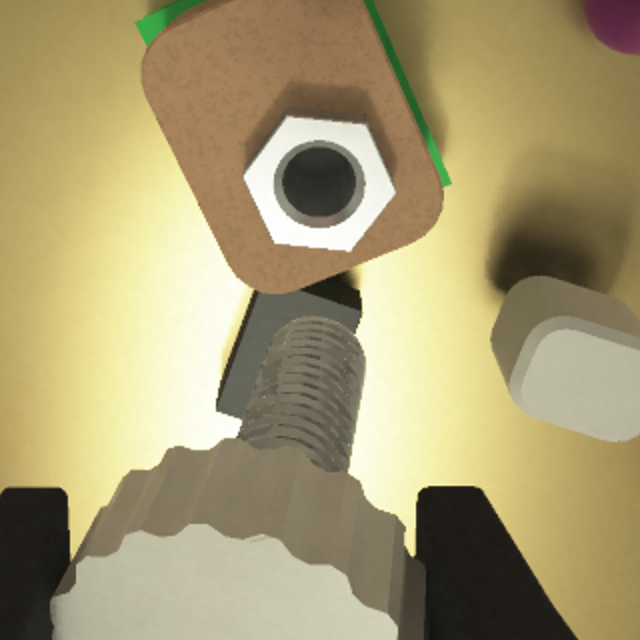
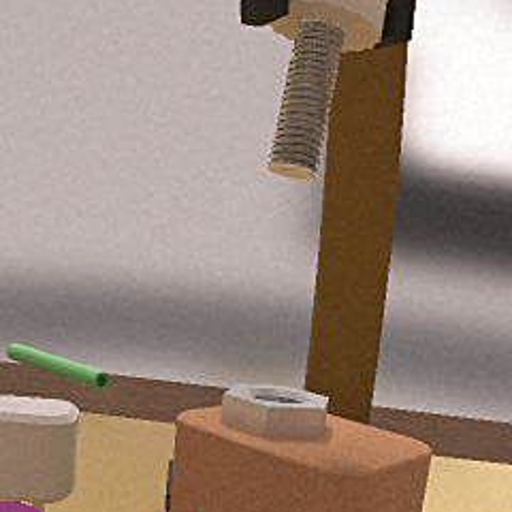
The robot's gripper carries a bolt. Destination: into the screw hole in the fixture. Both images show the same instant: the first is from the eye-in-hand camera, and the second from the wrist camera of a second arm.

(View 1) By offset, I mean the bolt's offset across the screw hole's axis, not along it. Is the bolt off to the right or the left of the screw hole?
It's off to the left.
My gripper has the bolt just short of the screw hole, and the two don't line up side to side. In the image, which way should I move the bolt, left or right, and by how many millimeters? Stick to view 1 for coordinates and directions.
Right, 1 mm
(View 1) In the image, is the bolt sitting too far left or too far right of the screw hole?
Left
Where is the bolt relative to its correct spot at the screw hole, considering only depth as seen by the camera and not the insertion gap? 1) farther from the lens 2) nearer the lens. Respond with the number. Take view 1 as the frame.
1
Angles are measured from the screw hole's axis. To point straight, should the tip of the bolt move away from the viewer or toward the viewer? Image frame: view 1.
away
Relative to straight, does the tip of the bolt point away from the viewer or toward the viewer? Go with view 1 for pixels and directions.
toward
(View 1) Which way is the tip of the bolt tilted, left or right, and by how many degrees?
Right, 8 degrees
